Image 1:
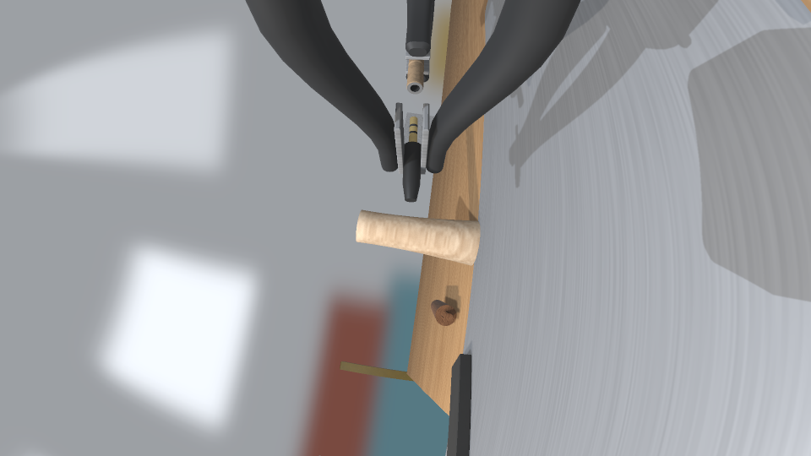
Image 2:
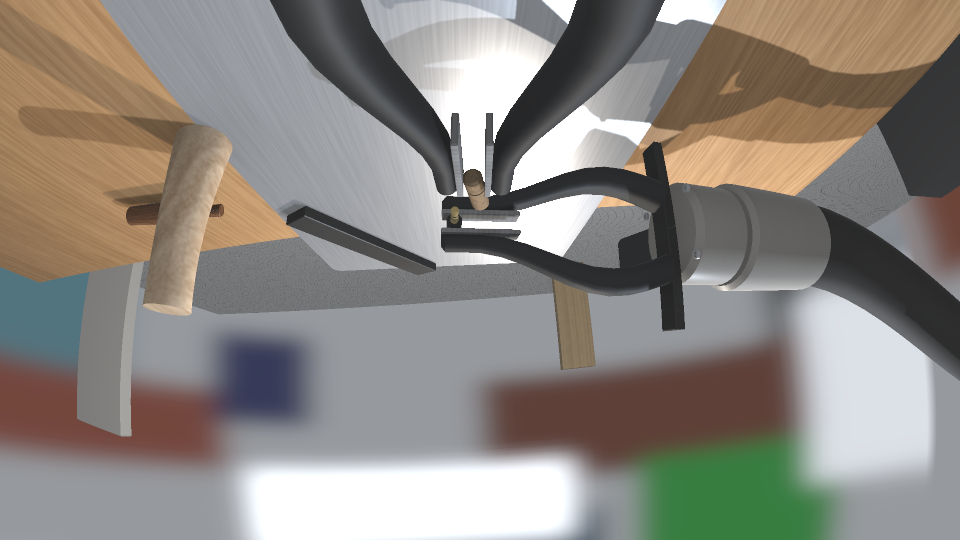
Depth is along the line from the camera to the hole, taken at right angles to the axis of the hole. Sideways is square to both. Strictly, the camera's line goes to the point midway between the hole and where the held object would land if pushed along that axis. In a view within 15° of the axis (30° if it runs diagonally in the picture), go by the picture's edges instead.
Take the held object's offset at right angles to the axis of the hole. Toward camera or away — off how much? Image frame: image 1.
12 mm away from the camera.
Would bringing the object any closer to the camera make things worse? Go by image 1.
No
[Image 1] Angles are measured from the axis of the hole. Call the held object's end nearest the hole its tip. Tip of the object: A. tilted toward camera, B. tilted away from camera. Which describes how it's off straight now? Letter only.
A
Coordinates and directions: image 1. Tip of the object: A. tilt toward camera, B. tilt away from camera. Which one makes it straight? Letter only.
B
